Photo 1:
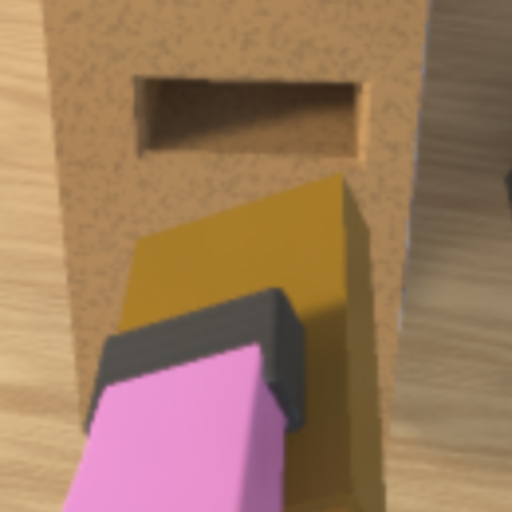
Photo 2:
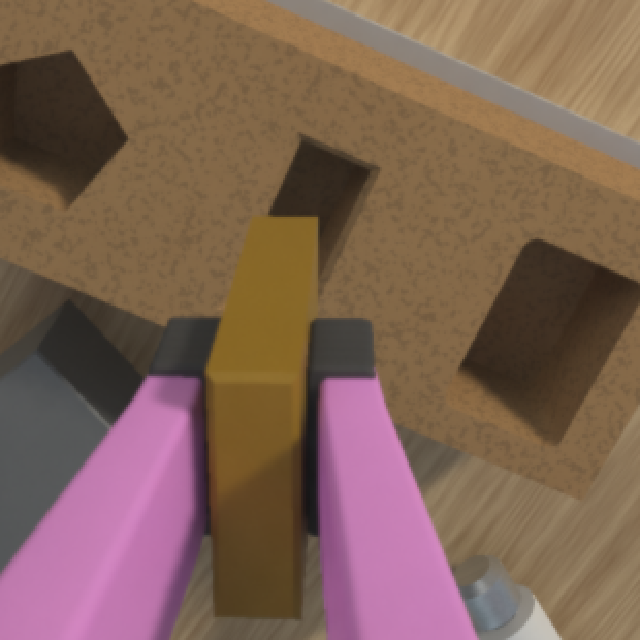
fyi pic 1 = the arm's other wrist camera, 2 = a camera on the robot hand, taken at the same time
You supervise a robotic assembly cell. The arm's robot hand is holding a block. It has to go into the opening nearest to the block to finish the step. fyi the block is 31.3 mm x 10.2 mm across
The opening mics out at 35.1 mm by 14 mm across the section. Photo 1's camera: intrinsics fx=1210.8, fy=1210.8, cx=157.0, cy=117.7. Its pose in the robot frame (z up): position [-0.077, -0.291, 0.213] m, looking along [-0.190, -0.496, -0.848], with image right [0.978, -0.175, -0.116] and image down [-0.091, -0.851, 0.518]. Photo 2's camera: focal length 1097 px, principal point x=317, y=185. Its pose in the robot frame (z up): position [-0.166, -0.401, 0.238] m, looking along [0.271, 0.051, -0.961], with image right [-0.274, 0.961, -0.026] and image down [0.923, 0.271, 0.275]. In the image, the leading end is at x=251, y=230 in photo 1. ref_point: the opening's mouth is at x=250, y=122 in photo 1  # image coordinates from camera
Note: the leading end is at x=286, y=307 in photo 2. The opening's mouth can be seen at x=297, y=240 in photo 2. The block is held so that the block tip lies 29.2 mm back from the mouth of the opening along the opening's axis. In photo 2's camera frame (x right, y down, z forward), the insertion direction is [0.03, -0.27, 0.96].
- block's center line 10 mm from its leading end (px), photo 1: x=247, y=274
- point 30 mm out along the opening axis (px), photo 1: x=239, y=233
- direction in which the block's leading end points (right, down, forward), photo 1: [0.11, -0.52, 0.85]
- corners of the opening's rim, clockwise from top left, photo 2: x=301, y=141, x=371, y=172, x=294, y=333, x=226, y=305
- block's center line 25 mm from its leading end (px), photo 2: x=275, y=376
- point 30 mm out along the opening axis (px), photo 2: x=289, y=300
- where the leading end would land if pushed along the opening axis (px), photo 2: x=294, y=247
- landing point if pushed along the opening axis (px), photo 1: x=260, y=122
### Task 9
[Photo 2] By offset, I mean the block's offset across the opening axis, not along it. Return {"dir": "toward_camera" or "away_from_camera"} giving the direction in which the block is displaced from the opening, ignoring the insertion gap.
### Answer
{"dir": "away_from_camera"}
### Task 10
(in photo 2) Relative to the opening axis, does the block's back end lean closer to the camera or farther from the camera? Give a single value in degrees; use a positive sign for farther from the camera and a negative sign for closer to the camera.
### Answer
0
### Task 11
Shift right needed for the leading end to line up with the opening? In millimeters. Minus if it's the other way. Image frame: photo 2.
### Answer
0.4
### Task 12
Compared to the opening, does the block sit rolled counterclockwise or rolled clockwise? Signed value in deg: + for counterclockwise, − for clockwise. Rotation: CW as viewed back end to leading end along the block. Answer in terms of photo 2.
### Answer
24
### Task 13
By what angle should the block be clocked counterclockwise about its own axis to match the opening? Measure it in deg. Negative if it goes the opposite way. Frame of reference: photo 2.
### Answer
-24
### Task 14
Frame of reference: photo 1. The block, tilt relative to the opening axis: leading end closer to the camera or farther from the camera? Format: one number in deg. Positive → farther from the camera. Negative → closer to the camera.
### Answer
0
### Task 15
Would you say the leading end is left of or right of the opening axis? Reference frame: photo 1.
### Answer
right
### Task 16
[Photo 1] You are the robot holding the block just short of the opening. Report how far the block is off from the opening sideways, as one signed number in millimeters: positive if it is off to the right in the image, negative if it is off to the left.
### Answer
+1.6 mm
